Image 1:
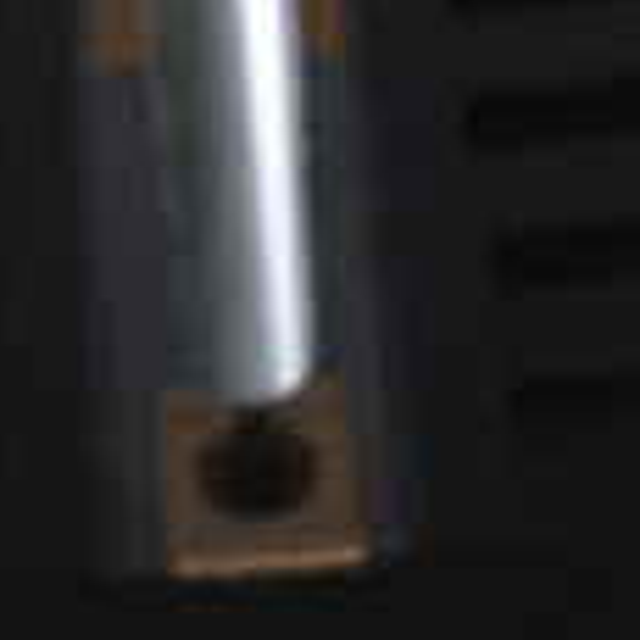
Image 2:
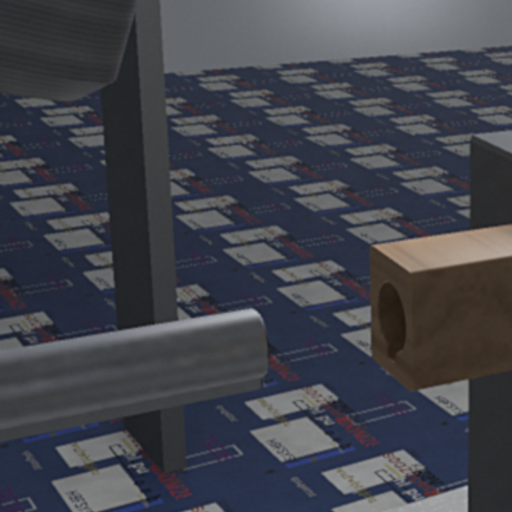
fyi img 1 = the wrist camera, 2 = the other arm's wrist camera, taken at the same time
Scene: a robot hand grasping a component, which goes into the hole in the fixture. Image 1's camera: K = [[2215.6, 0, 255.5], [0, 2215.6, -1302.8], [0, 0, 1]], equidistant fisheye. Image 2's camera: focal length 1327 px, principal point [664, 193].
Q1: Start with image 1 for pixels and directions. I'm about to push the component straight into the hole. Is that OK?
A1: Yes. It's lined up and straight, so push it straight in.
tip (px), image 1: [249, 354]
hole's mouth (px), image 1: [257, 468]
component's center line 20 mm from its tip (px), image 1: [234, 177]
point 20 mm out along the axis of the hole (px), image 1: [245, 321]
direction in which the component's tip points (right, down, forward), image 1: [0.04, 0.96, 0.26]
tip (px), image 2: [259, 342]
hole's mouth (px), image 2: [390, 317]
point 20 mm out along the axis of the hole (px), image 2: [219, 348]
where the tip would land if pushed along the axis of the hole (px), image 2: [390, 318]
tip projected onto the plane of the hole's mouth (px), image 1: [258, 466]
